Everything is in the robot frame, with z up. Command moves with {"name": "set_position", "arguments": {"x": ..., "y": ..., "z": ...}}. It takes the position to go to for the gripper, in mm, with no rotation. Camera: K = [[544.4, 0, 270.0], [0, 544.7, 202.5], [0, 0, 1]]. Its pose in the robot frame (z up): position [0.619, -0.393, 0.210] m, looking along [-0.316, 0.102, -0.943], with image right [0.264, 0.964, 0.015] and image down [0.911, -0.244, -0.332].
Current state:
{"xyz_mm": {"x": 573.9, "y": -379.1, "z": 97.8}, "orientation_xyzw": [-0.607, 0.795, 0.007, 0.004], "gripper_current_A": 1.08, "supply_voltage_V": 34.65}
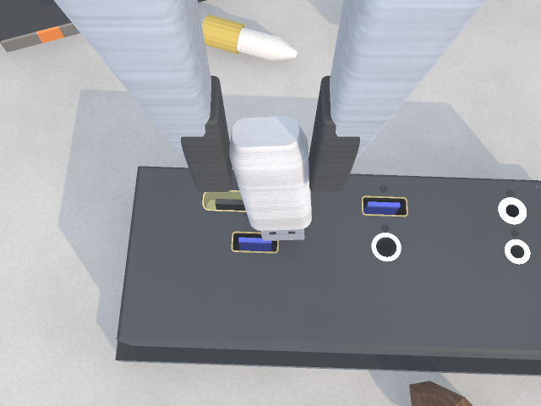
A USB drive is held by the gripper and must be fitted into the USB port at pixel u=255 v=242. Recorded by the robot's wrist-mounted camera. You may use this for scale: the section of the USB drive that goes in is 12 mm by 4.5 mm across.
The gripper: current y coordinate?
-379.1 mm
